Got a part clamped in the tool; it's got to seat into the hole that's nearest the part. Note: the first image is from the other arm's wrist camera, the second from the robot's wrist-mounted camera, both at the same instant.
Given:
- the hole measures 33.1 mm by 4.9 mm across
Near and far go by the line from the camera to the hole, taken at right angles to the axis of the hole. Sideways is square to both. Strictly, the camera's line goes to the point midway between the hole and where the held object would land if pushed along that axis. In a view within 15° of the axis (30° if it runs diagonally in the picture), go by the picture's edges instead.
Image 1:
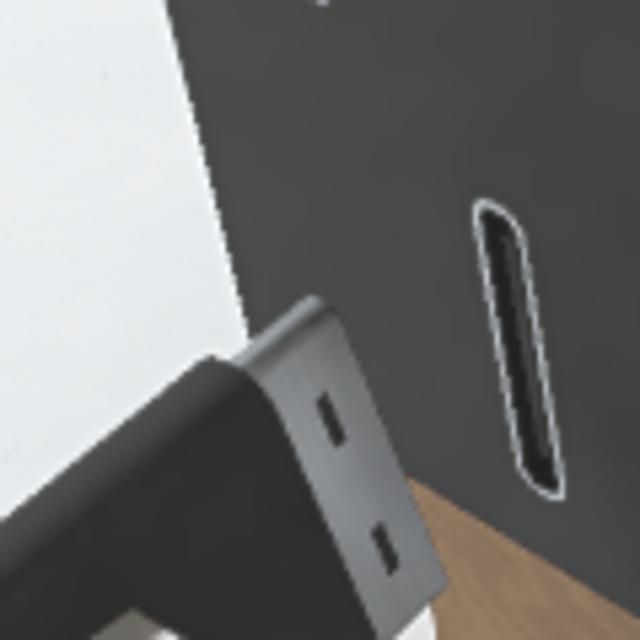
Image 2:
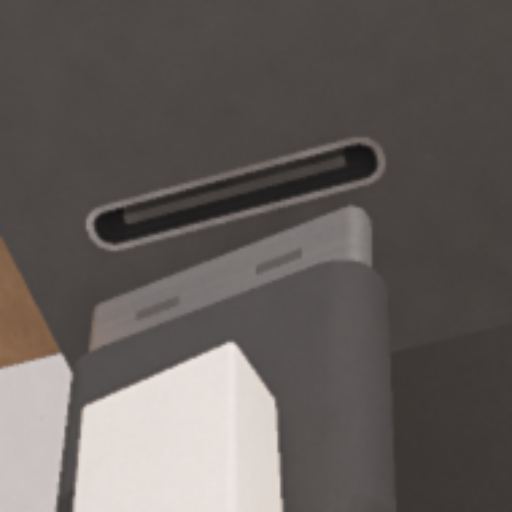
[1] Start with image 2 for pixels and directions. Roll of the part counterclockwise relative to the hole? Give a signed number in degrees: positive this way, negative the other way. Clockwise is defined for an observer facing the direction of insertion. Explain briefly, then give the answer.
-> Across its leading end, its midline runs from (98, 319) to (366, 215)
Matched to the hole, that would run from (86, 300) to (376, 235)
So it's rolled about 11° counterclockwise
=> 11
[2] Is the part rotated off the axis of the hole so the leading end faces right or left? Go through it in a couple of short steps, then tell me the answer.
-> Leading end at (228, 269)
10 mm back along its center line: (225, 335)
If it were straight, that would be at (228, 331)
The difference has a component of 3.0 px left
At about 9.81 px/mm, that's 3.0 / 9.81 = 0.3 mm
Its back end leans asin(0.3 / 10) = 2° that way, so its leading end points right
=> right
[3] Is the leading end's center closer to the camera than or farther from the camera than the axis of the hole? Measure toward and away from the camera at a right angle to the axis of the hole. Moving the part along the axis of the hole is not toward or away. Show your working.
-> Image 2: leading end at (228, 269), hole at (233, 195)
Image 1: leading end at (380, 445), hole at (520, 355)
Let g be the gap along the axis, d the offset away from image 2's camera, and s the offset to the right in image 2
s ≈ -0.6 mm
In image 2 it looks 7.7 mm out along the axis: 0.6 g + 0.8 d = 7.7
In image 1 it looks 14.1 mm out along the axis: 0.88 g - 0.2 d - 0.43 s = 14.1
Solving: g = 15.3 mm, d = -1.9 mm
=> closer
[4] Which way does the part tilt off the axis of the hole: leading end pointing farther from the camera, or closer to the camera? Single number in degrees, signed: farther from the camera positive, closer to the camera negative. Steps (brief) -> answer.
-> If it were straight, the part would be seen about 39° from end-on
It's seen about 42° from end-on
Its back end leans 42 - 39 = 3° farther from the camera, so its leading end points closer to the camera
=> -3
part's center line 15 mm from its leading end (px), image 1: (251, 560)
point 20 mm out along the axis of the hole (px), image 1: (354, 486)
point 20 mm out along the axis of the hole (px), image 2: (233, 311)
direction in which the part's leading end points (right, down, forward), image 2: [0.05, -0.77, 0.64]
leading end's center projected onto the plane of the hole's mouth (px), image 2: (228, 181)
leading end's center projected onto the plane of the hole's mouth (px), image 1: (505, 347)
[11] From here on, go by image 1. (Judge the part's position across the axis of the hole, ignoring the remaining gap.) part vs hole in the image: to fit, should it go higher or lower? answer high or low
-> low
